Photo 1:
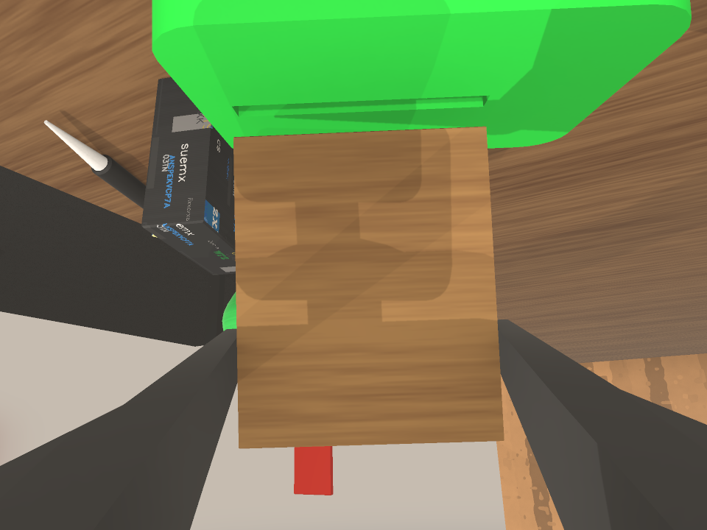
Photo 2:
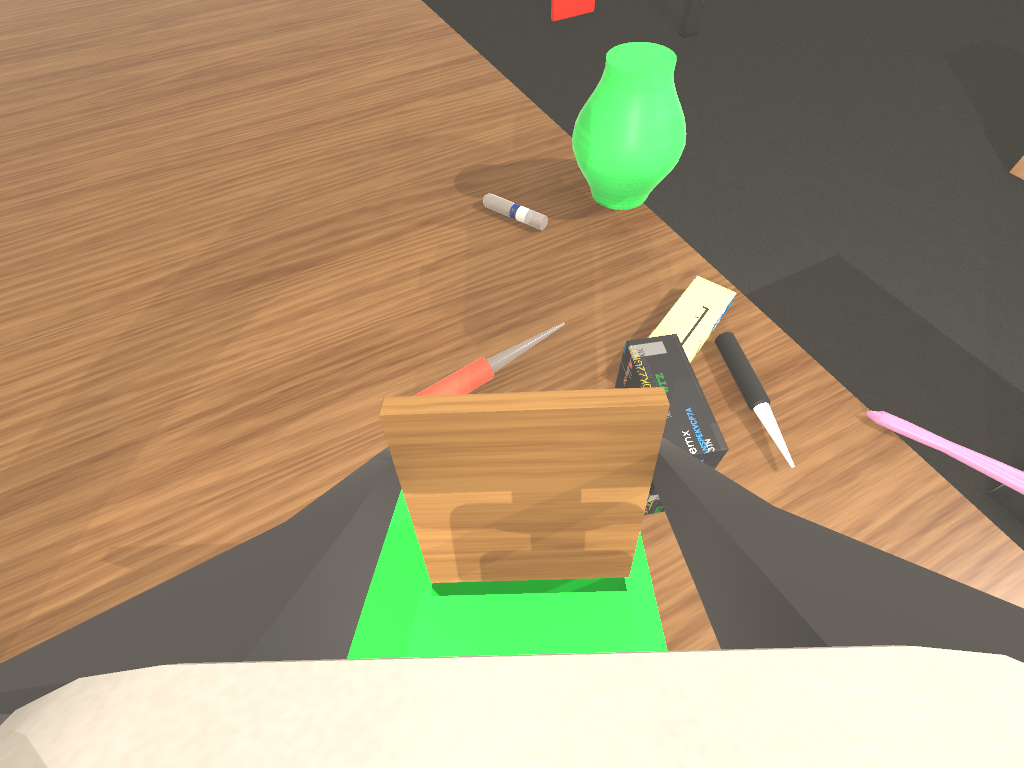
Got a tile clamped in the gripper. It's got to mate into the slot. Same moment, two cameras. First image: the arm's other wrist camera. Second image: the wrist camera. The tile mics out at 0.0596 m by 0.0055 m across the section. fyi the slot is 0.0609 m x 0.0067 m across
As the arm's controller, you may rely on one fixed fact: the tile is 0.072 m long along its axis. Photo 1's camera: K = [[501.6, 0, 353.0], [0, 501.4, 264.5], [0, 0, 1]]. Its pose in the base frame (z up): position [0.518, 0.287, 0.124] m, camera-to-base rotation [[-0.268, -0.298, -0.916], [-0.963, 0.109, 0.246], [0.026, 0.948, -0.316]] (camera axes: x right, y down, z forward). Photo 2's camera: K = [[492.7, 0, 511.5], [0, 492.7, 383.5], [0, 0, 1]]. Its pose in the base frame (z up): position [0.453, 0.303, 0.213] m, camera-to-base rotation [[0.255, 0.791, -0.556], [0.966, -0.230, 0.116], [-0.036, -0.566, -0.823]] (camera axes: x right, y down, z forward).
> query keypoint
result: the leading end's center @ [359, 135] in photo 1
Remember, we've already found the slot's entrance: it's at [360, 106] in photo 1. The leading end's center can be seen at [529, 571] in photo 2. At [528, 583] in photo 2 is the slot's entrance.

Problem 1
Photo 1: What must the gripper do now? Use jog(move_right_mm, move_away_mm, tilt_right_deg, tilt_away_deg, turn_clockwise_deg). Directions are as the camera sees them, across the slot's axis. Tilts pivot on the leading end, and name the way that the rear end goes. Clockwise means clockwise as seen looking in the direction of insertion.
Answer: jog(0.5, 0.0, 0, 0, 0)
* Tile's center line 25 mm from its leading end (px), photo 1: [363, 238]
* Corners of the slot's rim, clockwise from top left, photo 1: [231, 106], [490, 95], [483, 106], [238, 116]
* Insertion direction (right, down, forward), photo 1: [-0.03, -1.00, 0.08]
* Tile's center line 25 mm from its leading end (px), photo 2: [527, 526]
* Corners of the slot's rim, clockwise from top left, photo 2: [433, 575], [623, 570], [627, 590], [430, 596]
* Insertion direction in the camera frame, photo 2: [0.04, 0.75, 0.66]
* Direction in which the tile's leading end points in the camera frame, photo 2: [0.04, 0.75, 0.66]
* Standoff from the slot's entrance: 7.1 mm
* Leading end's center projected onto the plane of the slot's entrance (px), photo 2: [529, 583]
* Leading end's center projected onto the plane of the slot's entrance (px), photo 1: [358, 106]
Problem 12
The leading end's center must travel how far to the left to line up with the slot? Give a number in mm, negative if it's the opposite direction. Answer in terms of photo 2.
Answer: +0.5
